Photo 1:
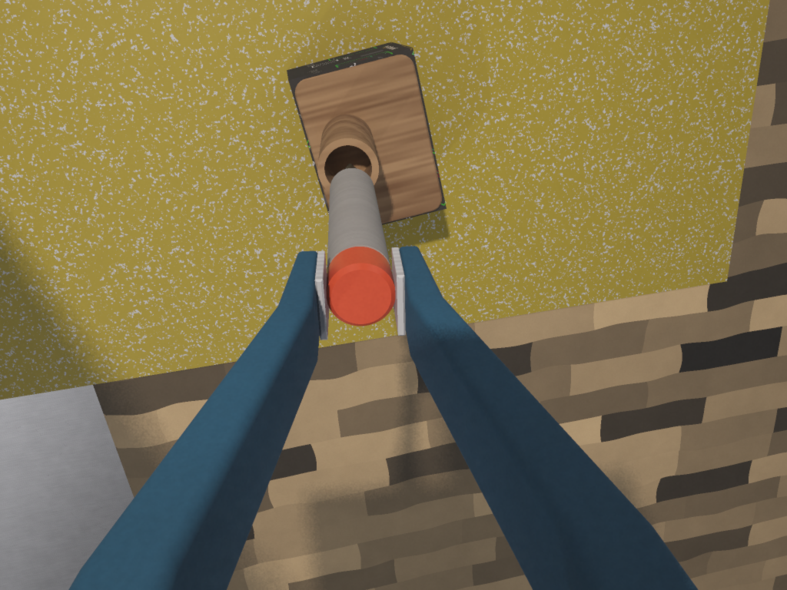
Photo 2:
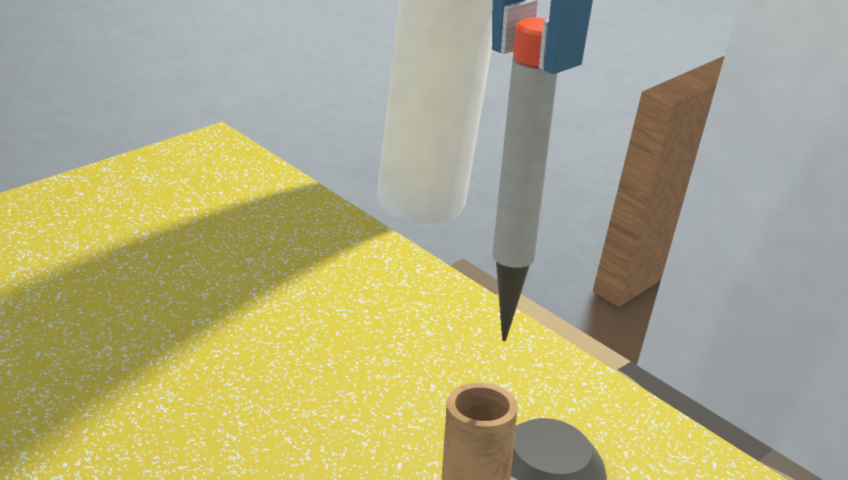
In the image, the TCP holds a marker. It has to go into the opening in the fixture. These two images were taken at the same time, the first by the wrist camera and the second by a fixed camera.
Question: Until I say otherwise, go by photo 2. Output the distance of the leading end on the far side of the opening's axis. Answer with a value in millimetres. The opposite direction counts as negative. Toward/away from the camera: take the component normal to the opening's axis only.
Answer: 5.1
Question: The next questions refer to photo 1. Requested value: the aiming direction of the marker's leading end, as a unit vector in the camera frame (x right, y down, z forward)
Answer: [-0.09, -0.42, 0.90]
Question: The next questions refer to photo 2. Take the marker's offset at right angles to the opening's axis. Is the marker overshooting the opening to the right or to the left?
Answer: right
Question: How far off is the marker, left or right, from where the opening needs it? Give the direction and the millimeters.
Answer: 5.6 mm right
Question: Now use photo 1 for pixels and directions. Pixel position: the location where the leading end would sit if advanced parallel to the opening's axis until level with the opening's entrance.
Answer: [349, 150]
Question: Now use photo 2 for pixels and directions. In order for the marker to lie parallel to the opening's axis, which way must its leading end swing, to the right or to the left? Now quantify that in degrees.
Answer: Right, 1 deg
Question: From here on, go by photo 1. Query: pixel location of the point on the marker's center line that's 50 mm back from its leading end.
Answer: [353, 204]
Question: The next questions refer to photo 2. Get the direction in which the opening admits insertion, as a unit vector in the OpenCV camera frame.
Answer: [-0.05, 0.87, 0.50]
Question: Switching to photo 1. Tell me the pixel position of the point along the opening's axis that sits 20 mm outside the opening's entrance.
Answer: [348, 182]
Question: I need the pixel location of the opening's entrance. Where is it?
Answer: [348, 169]
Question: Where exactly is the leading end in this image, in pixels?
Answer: [350, 165]
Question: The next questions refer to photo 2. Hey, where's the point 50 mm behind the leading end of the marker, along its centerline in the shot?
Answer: [518, 213]
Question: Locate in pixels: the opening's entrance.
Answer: [482, 403]
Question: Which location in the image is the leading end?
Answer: [504, 340]
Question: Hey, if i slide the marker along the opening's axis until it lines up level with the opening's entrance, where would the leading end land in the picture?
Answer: [498, 396]
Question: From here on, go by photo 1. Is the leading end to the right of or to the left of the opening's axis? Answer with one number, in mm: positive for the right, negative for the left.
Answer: 0.6
